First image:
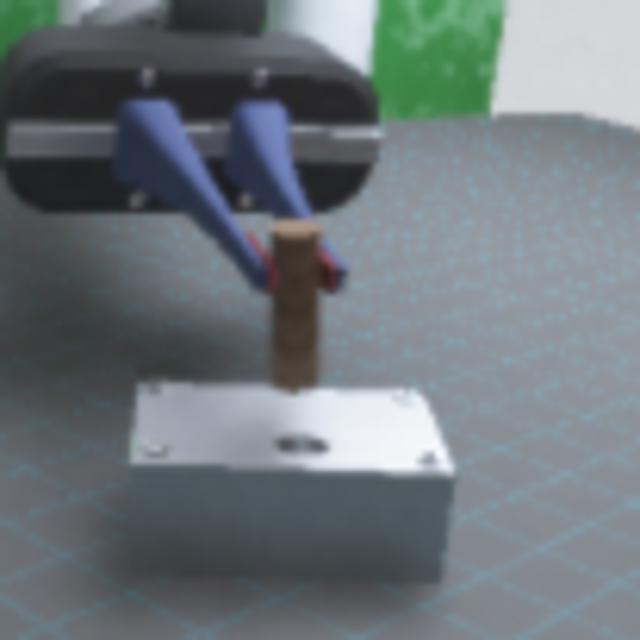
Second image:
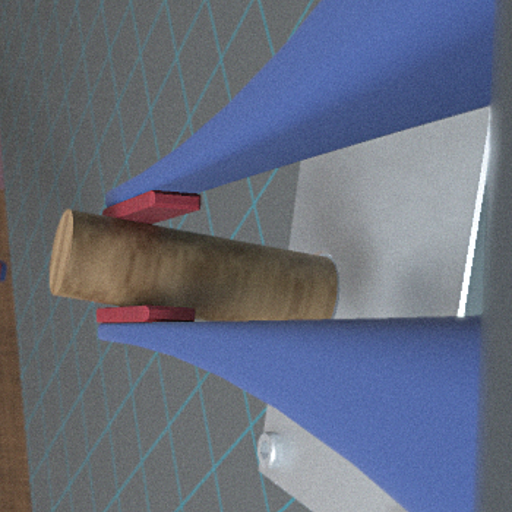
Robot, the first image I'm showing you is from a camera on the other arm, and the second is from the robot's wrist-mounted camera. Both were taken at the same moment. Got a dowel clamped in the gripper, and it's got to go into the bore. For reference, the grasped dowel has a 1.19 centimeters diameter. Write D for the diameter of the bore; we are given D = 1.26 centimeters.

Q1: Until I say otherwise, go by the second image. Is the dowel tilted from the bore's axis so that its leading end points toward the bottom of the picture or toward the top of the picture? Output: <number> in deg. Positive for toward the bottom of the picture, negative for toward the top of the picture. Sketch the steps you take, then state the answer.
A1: Leading end at (317, 297)
30 mm back along its center line: (118, 262)
If it were straight, that would be at (119, 283)
The difference has a component of 21.4 px toward the top of the picture
At about 7.28 px/mm, that's 21.4 / 7.28 = 2.9 mm
Its back end leans asin(2.9 / 30) = 6° that way, so its leading end points toward the bottom of the picture
=> 6
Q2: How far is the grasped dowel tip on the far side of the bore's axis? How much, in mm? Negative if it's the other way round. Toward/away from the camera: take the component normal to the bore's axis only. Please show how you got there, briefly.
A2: The second image: leading end at (317, 297), bore at (318, 292)
The first image: leading end at (294, 383), bore at (302, 444)
Let g be the gap along the axis, d the offset away from the second image's camera, and s the offset downward in the second image
s ≈ 0.7 mm
In the second image it looks 0.1 mm out along the axis: 0.88 g + 0.47 d = 0.1
In the first image it looks 14.1 mm out along the axis: 0.93 g - 0.36 d + 0.09 s = 14.1
Solving: g = 8.8 mm, d = -16.3 mm
=> -16.3
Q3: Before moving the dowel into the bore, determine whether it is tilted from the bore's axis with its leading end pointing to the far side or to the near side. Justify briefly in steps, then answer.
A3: If it were straight, the dowel would be seen about 62° from end-on
It's seen about 65° from end-on
Its back end leans 65 - 62 = 3° to the far side, so its leading end points to the near side
=> Near side
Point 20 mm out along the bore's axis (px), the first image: (310, 360)
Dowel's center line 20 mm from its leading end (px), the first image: (294, 303)
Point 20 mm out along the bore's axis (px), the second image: (201, 284)
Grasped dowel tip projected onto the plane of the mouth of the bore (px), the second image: (372, 301)
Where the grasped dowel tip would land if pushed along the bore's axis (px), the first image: (291, 418)
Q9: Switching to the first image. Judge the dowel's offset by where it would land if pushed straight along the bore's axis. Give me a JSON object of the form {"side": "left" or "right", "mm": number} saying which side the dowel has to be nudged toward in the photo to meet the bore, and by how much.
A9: {"side": "right", "mm": 3.1}
